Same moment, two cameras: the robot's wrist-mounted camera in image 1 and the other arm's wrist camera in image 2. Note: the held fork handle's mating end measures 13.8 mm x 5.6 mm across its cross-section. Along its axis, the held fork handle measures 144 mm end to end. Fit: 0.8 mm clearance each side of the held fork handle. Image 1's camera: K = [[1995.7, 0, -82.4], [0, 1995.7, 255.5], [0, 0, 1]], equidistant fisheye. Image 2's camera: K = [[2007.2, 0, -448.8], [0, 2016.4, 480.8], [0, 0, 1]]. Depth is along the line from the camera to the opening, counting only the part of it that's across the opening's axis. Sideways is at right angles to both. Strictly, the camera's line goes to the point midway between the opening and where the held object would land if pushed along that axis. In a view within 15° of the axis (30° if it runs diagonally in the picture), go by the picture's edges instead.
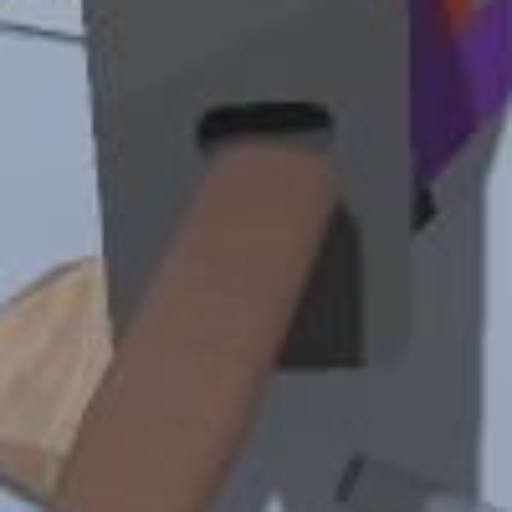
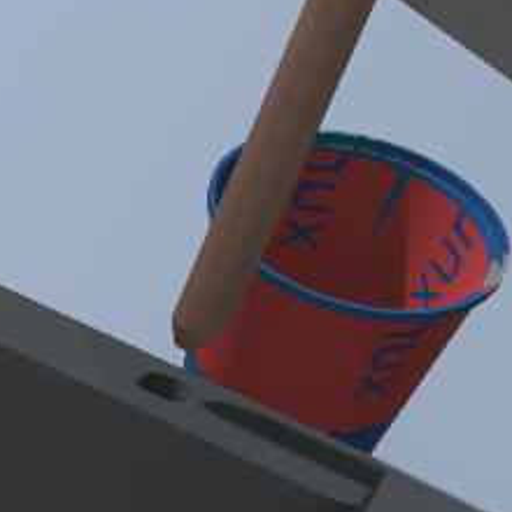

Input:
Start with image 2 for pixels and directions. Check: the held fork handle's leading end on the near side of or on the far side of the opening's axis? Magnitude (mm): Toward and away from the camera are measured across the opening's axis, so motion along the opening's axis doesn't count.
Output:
Far side, 1.7 mm

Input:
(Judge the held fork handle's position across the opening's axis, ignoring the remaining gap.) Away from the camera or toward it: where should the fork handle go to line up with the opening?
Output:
Toward it

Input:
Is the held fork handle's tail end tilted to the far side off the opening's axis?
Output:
No

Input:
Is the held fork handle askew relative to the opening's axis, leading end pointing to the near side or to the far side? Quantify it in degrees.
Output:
Far side, 13 degrees

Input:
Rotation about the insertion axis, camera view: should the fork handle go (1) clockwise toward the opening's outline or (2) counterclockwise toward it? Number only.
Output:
2

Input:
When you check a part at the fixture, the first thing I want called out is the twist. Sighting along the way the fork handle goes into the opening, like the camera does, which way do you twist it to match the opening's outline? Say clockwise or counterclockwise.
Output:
counterclockwise
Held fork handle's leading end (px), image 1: [284, 162]
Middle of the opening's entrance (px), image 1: [265, 133]
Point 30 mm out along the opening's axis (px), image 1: [275, 259]
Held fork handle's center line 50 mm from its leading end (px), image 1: [171, 410]
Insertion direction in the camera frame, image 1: [0.12, -0.46, 0.88]
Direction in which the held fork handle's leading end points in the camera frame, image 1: [0.35, -0.46, 0.82]
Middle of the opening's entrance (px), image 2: [166, 387]
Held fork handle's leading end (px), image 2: [193, 340]
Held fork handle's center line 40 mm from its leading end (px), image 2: [308, 76]
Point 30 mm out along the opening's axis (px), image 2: [260, 187]
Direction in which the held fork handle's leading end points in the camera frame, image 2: [-0.20, 0.81, 0.55]
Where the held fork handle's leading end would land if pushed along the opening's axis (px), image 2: [171, 386]
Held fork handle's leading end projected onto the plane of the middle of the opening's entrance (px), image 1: [281, 135]

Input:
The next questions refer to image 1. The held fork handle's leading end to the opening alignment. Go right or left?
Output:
Left

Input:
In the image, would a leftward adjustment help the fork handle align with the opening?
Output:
Yes
